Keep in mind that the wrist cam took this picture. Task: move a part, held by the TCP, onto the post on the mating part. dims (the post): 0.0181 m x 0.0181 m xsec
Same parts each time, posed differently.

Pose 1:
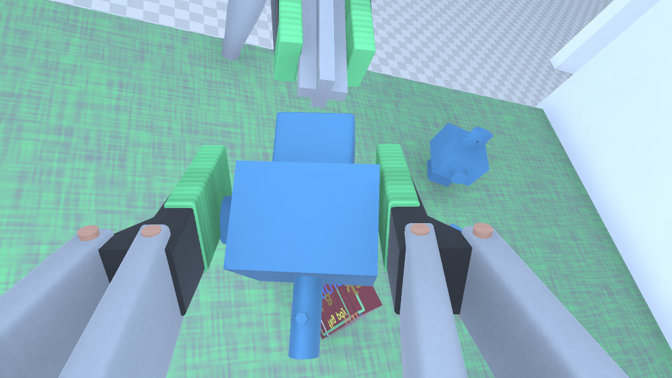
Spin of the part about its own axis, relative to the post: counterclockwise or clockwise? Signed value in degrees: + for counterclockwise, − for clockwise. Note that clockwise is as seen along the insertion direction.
16
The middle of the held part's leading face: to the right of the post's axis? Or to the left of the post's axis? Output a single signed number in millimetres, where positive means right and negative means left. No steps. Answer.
-1.5
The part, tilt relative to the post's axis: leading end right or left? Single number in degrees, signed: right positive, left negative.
4
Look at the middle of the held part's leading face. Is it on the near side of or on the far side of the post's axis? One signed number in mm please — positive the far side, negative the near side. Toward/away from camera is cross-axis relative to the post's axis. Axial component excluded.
2.1
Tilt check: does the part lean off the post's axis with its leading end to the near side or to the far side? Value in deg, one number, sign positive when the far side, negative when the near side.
-6

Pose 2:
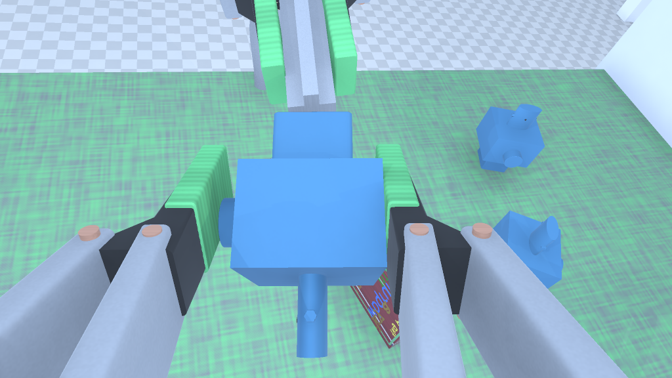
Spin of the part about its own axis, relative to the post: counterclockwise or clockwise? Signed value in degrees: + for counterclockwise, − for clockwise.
0
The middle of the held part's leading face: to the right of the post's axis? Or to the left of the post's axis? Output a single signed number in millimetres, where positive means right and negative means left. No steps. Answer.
0.1
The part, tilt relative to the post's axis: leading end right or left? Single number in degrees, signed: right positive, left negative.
6
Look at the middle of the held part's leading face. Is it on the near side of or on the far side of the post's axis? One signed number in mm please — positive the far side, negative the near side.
-0.1
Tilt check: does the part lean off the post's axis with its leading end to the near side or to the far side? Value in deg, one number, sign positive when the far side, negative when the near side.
-5

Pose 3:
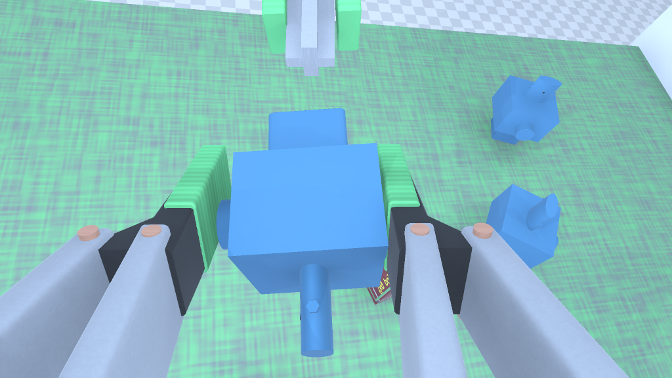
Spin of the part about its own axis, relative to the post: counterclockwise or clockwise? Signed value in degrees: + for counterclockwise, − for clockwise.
2
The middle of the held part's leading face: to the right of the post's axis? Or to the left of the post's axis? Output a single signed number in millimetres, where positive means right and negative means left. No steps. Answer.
0.2
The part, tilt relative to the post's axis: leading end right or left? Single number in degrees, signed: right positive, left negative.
-2
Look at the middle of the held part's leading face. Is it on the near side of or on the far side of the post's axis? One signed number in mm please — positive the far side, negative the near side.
8.7
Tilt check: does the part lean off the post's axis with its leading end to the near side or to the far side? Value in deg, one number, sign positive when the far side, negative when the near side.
8
